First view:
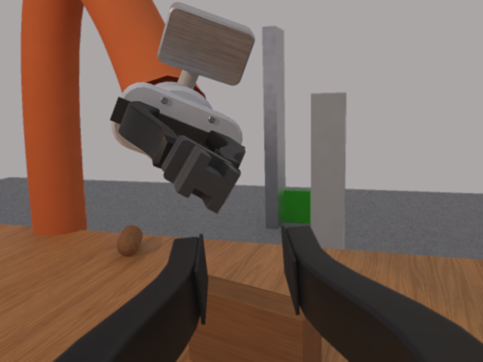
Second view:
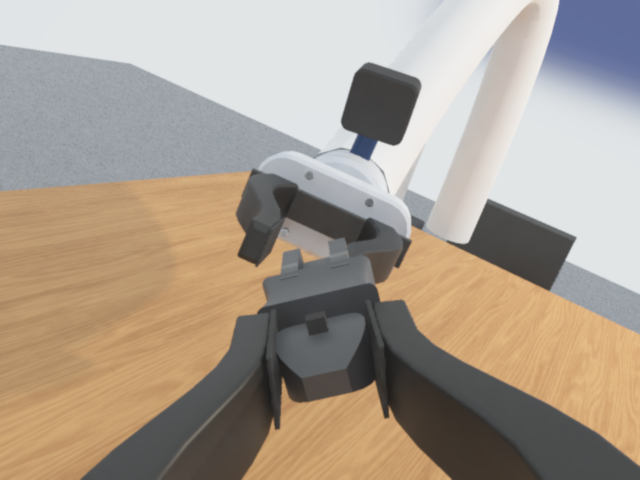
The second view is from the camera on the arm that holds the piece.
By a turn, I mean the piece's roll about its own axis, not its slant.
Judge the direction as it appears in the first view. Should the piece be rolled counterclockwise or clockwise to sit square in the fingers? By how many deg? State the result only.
8.4 deg counterclockwise
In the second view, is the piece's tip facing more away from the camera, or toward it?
Away
